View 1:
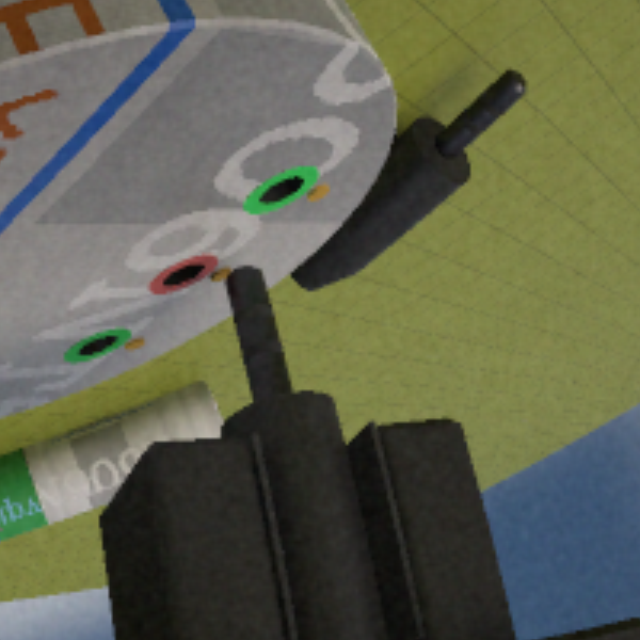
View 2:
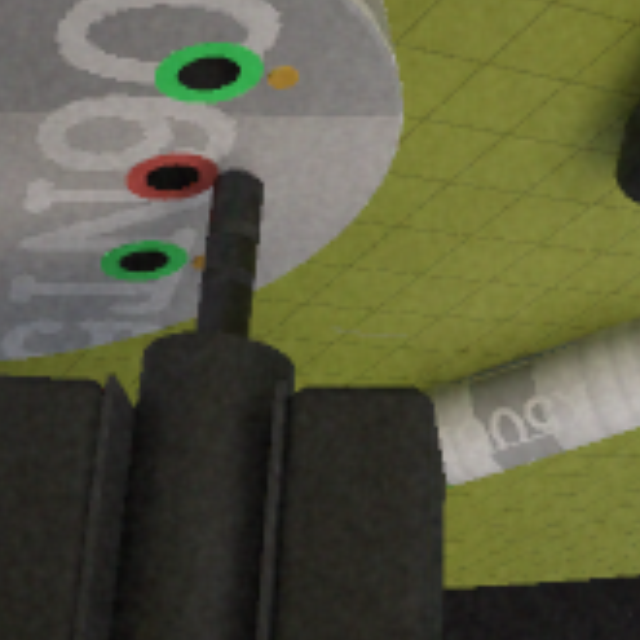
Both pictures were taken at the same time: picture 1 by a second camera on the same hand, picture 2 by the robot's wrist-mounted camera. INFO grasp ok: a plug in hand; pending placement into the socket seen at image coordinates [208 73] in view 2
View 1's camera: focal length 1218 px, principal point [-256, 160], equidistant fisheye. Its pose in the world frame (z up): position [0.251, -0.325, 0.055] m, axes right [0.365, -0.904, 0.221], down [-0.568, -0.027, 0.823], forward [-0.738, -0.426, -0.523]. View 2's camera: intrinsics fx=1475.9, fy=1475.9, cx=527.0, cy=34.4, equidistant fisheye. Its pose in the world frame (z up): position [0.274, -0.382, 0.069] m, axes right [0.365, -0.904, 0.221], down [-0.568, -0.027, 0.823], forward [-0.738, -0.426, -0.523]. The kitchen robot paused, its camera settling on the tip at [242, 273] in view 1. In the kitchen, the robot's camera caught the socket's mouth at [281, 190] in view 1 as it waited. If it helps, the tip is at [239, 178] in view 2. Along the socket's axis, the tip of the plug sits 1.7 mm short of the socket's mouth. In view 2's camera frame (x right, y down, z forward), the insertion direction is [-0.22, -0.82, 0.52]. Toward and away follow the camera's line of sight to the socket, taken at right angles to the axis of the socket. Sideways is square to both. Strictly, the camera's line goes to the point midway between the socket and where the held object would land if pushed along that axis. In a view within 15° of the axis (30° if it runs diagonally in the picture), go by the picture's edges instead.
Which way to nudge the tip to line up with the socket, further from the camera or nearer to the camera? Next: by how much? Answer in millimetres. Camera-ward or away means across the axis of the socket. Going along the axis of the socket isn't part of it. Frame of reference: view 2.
nearer, 11 mm

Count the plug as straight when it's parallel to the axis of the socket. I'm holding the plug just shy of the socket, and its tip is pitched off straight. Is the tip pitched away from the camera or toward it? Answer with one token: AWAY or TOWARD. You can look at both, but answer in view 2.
AWAY

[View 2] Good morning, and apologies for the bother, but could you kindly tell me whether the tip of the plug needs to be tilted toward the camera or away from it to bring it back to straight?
Toward

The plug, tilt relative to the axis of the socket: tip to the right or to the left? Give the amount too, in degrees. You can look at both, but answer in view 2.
right, 13°
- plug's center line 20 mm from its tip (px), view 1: [292, 486]
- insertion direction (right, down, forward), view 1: [-0.22, -0.82, 0.52]
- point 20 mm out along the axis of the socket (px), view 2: [251, 372]
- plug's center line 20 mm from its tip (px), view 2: [210, 452]
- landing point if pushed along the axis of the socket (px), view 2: [236, 156]
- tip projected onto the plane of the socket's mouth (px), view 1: [234, 255]

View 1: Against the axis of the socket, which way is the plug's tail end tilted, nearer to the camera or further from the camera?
nearer

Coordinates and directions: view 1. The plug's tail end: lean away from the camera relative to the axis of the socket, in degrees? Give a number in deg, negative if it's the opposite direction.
-11
